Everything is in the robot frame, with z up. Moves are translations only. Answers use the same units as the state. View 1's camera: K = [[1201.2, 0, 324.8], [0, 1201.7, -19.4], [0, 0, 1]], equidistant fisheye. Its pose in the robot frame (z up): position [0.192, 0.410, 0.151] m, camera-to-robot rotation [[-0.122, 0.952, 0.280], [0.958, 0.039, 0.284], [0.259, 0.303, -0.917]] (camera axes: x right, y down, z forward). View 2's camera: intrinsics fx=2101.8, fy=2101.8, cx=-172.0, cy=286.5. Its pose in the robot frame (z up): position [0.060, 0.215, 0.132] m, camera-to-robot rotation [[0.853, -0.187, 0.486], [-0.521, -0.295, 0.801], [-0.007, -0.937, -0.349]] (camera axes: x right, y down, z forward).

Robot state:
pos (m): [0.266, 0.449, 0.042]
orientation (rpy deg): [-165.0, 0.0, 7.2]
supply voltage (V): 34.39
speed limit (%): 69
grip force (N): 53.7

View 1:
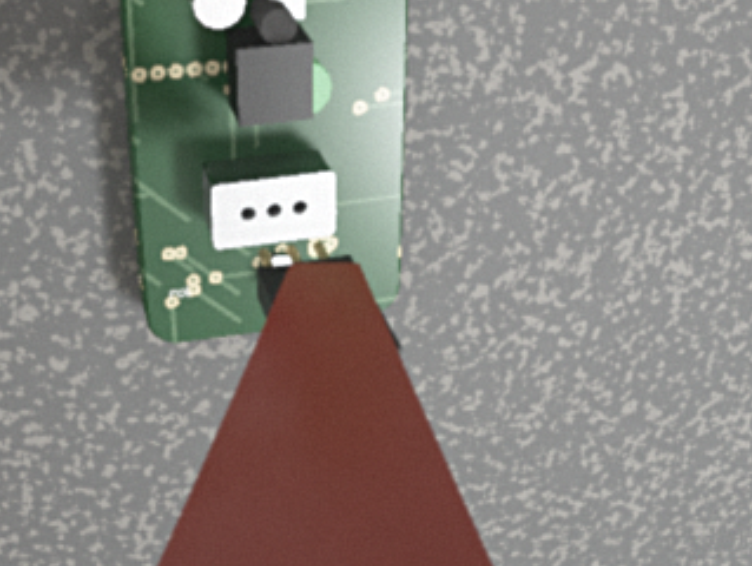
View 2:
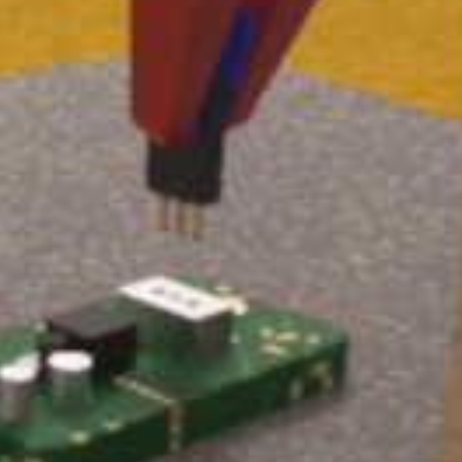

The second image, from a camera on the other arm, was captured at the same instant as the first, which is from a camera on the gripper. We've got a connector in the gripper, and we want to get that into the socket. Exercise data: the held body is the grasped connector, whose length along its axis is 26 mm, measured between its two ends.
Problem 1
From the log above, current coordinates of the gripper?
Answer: [0.266, 0.449, 0.042]

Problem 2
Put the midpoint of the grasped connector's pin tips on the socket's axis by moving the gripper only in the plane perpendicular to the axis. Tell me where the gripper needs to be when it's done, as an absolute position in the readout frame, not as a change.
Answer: [0.266, 0.449, 0.042]

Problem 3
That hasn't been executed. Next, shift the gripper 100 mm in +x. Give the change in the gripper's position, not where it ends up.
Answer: [0.100, 0.000, 0.000]

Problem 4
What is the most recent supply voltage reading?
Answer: 34.39 V
